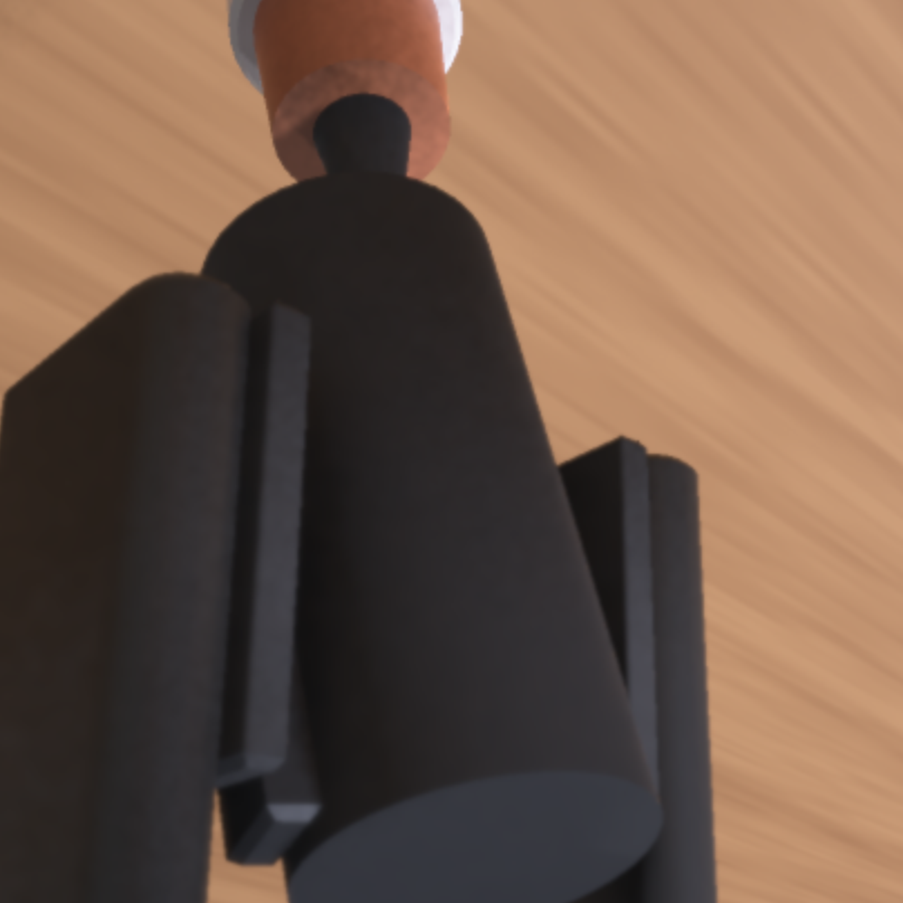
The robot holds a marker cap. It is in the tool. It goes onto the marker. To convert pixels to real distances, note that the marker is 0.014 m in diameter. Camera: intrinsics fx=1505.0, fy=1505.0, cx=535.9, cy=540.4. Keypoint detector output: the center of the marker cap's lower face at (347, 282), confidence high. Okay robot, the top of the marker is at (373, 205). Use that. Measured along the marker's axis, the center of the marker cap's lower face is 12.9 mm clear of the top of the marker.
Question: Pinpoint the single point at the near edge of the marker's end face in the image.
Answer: (370, 182)
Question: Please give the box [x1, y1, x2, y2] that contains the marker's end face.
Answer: [342, 182, 403, 228]
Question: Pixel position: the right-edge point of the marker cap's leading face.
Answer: (490, 257)
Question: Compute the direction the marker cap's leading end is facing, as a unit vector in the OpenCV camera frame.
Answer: [-0.23, -0.80, 0.55]
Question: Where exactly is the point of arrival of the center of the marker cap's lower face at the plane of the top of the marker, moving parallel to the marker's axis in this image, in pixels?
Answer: (328, 139)
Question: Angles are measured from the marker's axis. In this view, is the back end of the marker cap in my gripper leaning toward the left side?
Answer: No
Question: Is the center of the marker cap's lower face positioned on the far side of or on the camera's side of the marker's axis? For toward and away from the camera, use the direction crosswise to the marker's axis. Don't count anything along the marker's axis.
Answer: camera's side
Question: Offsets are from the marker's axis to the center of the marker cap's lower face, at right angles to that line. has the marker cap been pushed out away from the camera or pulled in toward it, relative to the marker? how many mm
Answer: pulled in toward the camera, 6 mm
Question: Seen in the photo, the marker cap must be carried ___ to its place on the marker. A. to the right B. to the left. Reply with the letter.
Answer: A
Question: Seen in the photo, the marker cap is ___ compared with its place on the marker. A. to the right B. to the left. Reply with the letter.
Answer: B
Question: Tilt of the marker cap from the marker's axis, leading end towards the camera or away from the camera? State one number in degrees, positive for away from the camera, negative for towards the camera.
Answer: 0
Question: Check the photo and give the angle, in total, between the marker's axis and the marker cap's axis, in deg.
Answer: 4°
